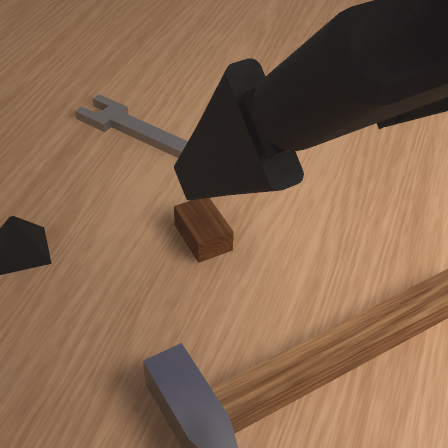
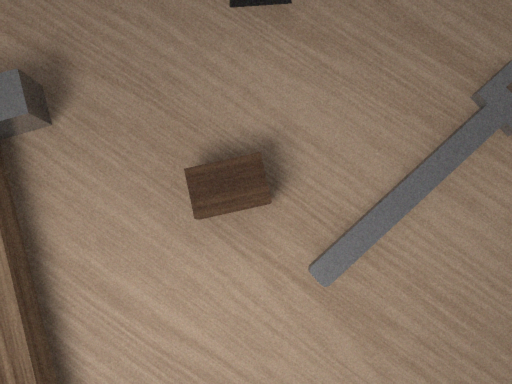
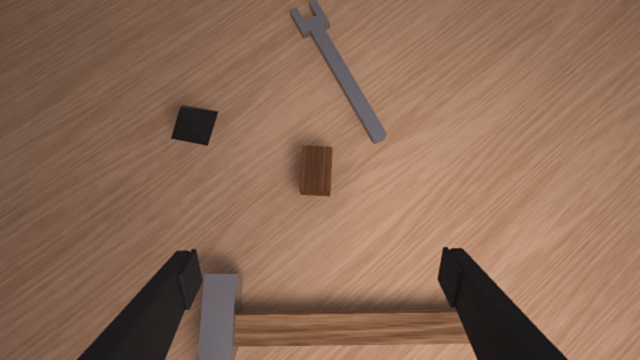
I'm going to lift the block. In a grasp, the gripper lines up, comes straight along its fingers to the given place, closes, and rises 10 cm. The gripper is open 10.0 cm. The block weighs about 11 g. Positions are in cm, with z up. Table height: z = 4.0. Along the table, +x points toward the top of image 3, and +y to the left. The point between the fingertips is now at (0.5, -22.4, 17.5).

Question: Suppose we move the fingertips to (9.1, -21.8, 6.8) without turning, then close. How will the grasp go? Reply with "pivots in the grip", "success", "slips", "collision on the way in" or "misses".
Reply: misses

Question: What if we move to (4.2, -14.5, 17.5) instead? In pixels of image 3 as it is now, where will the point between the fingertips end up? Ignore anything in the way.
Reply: (142, 177)

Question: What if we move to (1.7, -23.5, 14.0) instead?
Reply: (340, 240)

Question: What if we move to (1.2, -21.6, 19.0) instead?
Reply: (297, 244)

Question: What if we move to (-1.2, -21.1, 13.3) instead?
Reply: (295, 297)

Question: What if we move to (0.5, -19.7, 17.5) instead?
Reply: (254, 264)

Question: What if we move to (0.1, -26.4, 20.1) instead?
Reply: (437, 273)

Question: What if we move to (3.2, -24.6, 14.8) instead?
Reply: (362, 211)

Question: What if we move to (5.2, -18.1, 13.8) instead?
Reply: (244, 179)
